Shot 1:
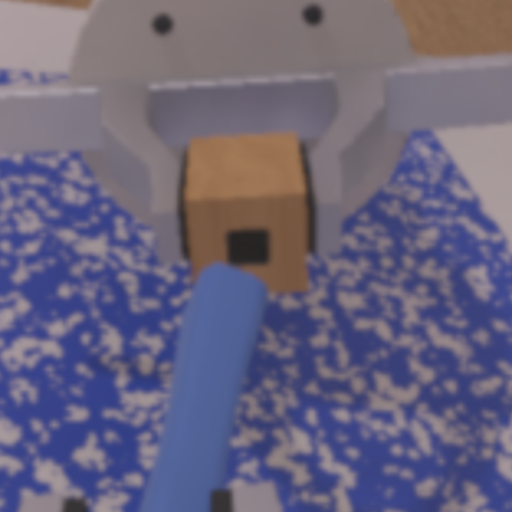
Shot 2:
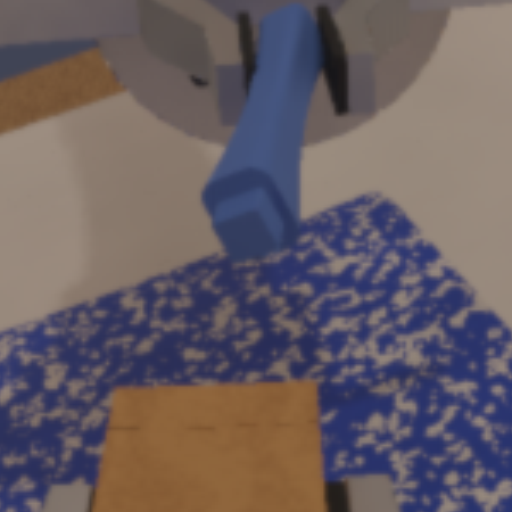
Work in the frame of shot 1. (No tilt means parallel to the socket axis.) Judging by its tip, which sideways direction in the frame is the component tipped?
Right

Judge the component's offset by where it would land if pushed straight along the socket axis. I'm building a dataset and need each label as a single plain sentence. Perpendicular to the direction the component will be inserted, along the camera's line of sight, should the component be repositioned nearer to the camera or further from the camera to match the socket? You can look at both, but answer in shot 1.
It should be repositioned further from the camera.

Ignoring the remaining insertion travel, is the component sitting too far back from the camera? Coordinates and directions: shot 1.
No.

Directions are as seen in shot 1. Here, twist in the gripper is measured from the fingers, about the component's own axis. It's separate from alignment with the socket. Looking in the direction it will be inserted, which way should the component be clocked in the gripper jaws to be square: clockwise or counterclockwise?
Counterclockwise

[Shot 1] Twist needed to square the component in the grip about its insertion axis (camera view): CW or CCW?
CCW

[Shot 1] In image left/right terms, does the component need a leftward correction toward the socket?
No

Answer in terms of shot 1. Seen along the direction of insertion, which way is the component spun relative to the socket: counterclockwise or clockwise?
It's spun clockwise.

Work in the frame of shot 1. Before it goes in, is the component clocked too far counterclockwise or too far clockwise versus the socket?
clockwise

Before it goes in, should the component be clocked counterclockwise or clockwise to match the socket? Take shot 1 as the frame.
counterclockwise
